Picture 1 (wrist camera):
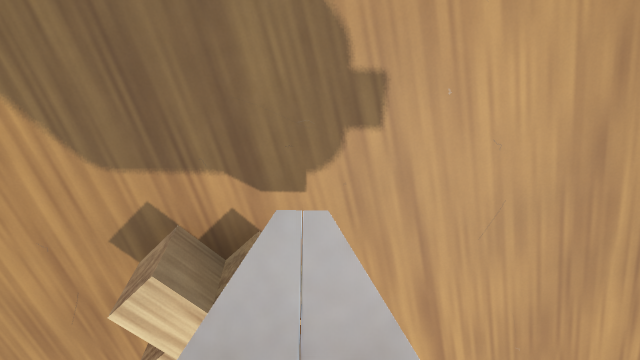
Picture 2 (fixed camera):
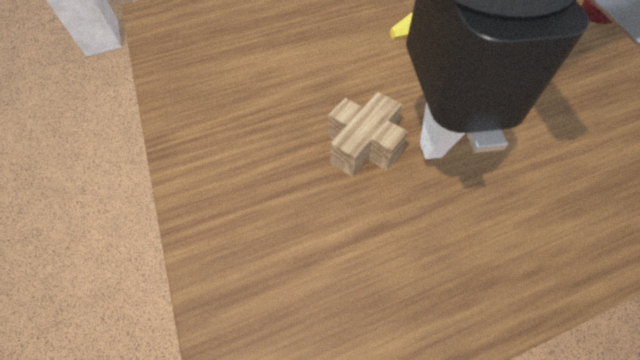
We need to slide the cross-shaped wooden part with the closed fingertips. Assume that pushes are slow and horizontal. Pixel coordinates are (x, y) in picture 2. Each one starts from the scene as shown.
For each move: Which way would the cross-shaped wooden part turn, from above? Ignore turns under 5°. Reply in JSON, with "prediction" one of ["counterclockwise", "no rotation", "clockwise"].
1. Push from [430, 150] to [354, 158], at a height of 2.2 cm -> {"prediction": "clockwise"}
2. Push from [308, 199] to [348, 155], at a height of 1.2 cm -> {"prediction": "no rotation"}
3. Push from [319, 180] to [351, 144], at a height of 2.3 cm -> {"prediction": "no rotation"}
